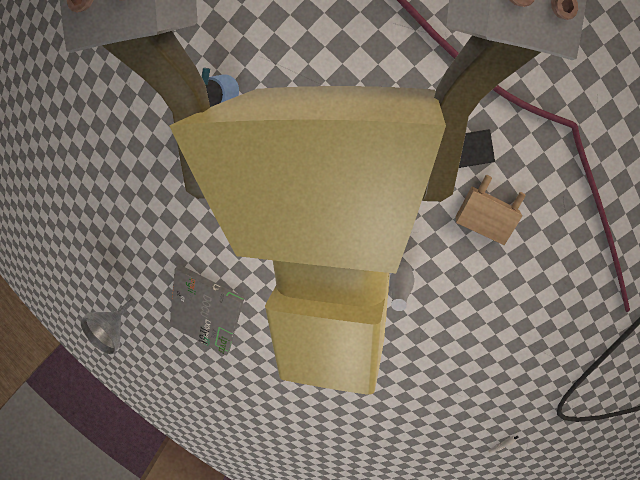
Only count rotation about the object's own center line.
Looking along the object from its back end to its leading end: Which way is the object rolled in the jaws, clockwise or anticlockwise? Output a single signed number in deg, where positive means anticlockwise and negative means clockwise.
-14
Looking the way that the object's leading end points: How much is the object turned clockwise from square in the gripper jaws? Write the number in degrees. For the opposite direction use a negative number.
14
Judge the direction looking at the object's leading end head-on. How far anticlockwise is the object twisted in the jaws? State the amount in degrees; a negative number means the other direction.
14
